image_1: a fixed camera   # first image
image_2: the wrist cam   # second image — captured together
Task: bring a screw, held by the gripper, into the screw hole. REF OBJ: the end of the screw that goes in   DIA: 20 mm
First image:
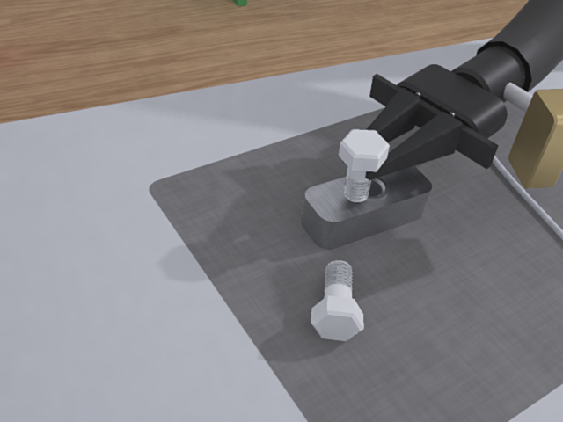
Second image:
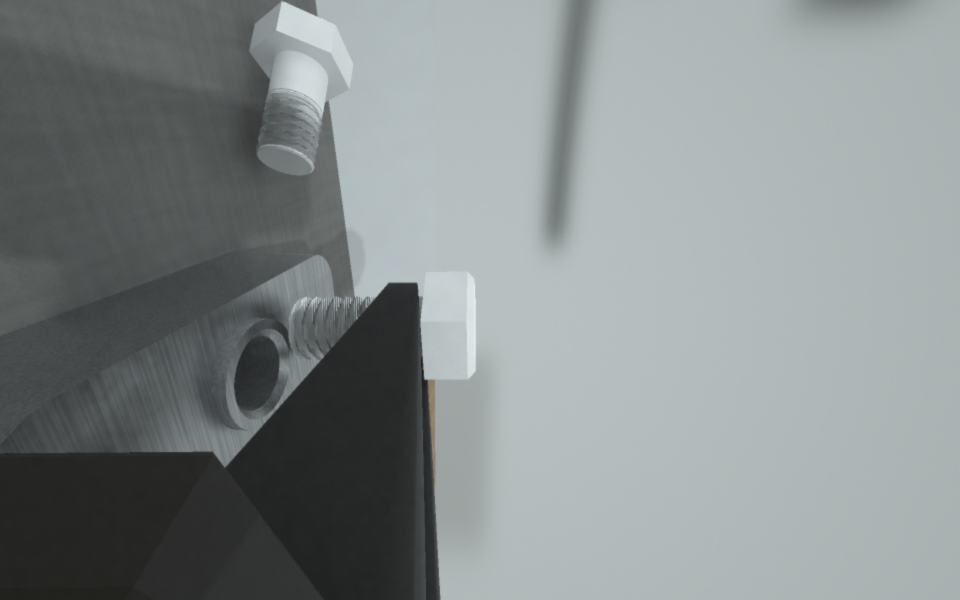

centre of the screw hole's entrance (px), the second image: (265, 373)
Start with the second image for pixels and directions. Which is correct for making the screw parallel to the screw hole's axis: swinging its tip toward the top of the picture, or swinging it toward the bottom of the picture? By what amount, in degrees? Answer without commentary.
4 degrees up
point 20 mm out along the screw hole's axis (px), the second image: (336, 377)
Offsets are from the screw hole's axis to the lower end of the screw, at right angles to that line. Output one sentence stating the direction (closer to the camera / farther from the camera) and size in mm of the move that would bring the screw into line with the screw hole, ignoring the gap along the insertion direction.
Move it 13 mm closer to the camera.
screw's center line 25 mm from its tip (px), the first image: (360, 171)
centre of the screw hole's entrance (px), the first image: (370, 186)
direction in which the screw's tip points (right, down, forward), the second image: [-1.00, 0.01, 0.00]
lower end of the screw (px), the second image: (302, 328)
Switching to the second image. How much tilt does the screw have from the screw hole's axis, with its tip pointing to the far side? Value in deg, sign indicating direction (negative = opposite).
-2
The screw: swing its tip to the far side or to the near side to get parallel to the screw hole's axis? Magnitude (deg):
2 degrees to the far side
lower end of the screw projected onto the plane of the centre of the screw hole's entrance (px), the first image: (355, 196)
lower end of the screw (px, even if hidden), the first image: (356, 194)
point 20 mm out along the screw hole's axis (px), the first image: (374, 167)
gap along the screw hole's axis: 2 mm
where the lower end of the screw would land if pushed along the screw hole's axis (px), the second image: (295, 327)
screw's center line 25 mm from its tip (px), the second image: (382, 327)
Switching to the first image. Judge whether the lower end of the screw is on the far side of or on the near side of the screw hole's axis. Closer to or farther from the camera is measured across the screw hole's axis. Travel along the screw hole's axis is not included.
near side
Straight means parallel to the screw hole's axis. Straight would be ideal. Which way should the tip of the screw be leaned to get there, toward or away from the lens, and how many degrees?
Toward the lens, 4°
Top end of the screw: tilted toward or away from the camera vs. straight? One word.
toward
